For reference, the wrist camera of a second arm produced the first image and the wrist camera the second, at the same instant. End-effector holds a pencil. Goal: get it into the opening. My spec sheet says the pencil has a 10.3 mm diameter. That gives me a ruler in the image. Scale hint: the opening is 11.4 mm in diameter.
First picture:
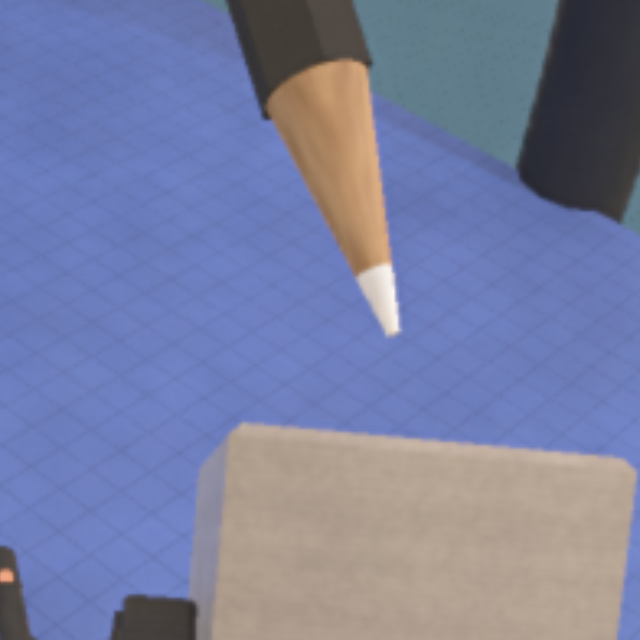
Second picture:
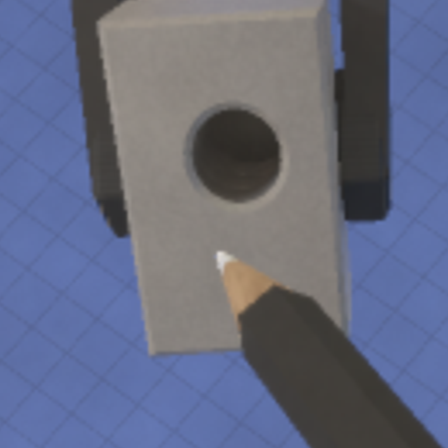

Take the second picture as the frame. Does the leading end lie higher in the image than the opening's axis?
no
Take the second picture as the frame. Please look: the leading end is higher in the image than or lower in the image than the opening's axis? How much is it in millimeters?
9.3 mm lower
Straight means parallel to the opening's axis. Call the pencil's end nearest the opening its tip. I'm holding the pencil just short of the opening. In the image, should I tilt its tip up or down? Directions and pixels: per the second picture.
Down
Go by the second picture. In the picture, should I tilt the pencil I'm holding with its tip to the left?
No
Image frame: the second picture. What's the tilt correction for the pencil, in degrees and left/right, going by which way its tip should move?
22° right
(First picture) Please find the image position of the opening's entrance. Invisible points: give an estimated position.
[373, 454]
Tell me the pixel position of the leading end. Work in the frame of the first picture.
[393, 334]
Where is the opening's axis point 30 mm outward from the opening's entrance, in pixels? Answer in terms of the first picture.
[412, 52]
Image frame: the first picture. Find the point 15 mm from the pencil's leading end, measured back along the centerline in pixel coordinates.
[340, 166]
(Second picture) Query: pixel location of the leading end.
[220, 254]
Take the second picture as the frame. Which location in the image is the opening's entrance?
[236, 158]
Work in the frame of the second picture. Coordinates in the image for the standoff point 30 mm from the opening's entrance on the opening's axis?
[214, 212]
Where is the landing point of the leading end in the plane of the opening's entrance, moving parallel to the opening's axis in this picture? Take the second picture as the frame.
[227, 233]
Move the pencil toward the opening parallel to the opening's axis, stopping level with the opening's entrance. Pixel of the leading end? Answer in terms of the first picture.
[380, 463]
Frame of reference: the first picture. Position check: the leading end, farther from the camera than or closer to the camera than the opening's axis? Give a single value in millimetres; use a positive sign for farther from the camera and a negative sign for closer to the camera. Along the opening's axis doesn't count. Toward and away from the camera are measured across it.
+9.5
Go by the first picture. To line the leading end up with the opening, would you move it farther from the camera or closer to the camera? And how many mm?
9.5 mm closer
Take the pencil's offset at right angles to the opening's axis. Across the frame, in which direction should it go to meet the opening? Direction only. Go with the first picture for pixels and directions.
left
